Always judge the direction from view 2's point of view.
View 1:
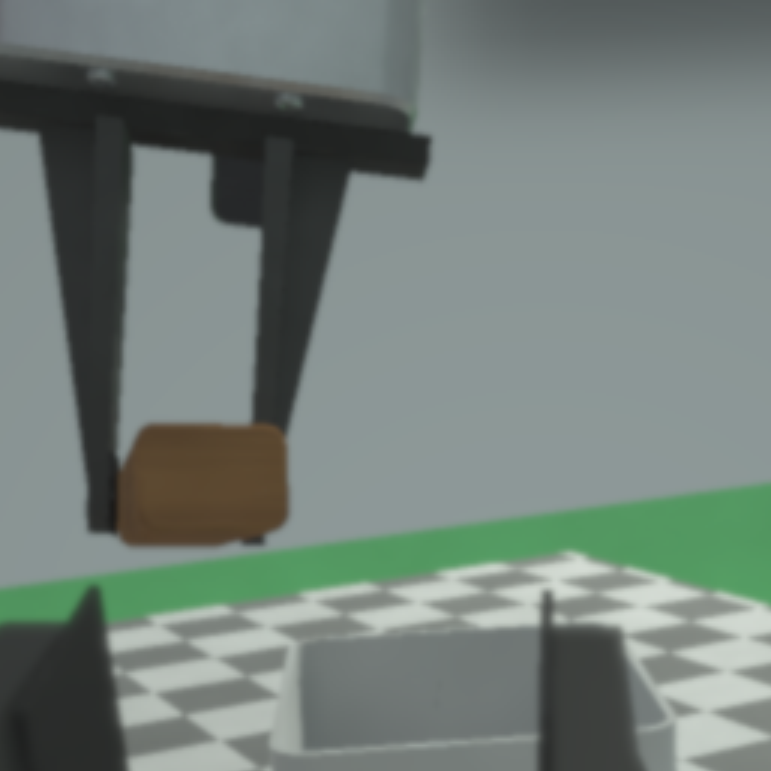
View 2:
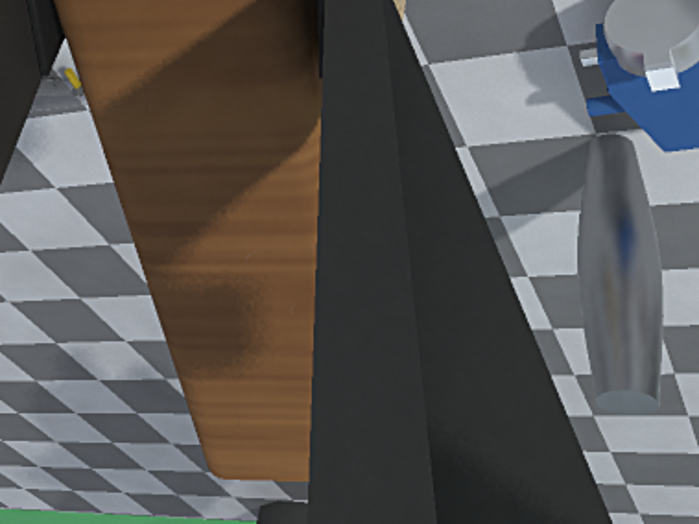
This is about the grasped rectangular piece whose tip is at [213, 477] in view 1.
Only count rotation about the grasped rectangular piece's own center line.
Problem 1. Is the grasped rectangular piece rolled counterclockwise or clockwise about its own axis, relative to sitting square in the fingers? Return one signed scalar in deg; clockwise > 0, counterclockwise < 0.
+5
